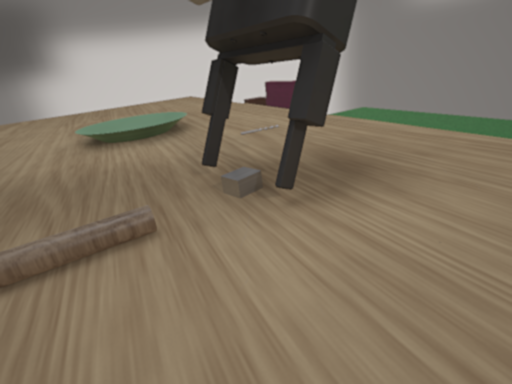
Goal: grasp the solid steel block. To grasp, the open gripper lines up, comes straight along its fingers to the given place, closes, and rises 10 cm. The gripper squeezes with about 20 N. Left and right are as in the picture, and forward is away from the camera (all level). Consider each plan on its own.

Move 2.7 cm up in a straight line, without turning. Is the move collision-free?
Yes.

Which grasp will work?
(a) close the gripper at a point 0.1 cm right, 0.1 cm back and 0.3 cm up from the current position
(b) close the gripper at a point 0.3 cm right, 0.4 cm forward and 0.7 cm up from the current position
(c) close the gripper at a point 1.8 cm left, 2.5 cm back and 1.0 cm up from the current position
(a)

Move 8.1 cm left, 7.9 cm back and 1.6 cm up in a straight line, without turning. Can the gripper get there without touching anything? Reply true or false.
true
